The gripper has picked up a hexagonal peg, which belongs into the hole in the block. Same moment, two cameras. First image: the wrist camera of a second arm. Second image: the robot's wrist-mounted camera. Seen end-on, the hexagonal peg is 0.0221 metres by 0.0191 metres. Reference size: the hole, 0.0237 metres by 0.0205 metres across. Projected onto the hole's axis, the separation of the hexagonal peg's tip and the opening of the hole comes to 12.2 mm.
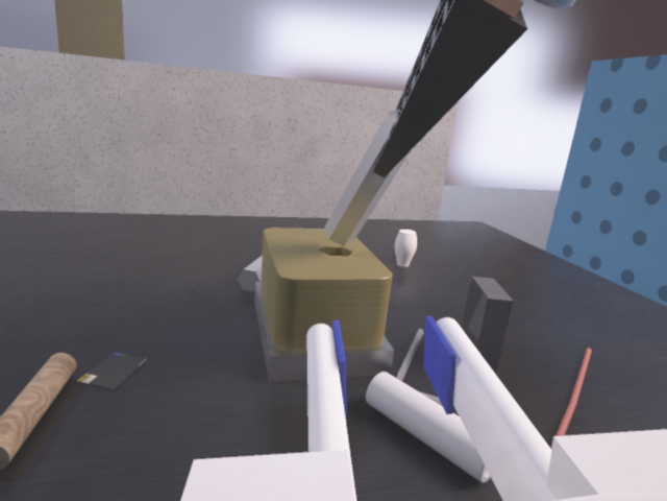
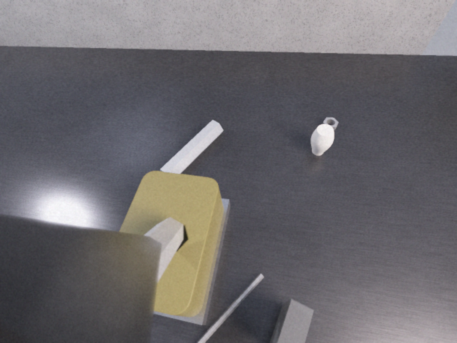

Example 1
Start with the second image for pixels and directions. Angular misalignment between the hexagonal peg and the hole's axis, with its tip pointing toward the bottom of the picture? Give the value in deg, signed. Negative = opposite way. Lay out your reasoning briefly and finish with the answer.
Tip at (170,231)
20 mm back along its center line: (163,239)
If it were straight, that would be at (161,222)
The difference has a component of 16.1 px toward the bottom of the picture
At about 1.49 px/mm, that's 16.1 / 1.49 = 10.8 mm
Its tail end leans asin(10.8 / 20) = 33° that way, so its tip points toward the top of the picture
Answer: -33

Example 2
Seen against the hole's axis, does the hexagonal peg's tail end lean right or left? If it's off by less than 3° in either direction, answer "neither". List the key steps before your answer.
Tip at (170,231)
20 mm back along its center line: (163,239)
If it were straight, that would be at (161,222)
The difference has a component of 2.5 px right
At about 1.48 px/mm, that's 2.5 / 1.48 = 1.7 mm
Its tail end leans asin(1.7 / 20) = 5° that way, so its tip points left
Answer: Right

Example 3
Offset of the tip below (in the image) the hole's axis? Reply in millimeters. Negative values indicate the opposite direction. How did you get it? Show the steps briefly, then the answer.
Tip at (170,231), hole at (173,236)
Gap along the axis ≈ 12.2 mm
Pushed straight in, it lands at (174,237)
Its miss has a component of 0.6 px toward the bottom of the picture
Scale that way ≈ 1.28 px/mm
Offset = 0.6 / 1.28 = 0.5 mm
Answer: 0.5

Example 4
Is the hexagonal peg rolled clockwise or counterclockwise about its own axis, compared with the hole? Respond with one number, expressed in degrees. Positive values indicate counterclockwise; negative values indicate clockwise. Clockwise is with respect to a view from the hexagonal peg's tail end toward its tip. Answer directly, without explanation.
-20

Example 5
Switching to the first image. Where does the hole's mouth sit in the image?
(336,250)

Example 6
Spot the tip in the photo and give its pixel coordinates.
(339,233)

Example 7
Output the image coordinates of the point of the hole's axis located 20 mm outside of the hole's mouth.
(338,222)

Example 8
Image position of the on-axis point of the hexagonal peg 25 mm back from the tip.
(354,208)

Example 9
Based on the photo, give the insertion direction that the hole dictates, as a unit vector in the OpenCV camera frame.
[-0.09, 0.95, 0.30]

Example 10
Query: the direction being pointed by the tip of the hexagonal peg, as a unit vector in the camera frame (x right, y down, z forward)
[-0.38, 0.63, 0.68]

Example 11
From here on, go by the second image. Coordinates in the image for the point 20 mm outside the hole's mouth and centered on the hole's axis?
(165,227)

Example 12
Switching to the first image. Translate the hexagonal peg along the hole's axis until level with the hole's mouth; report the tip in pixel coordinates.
(337,250)
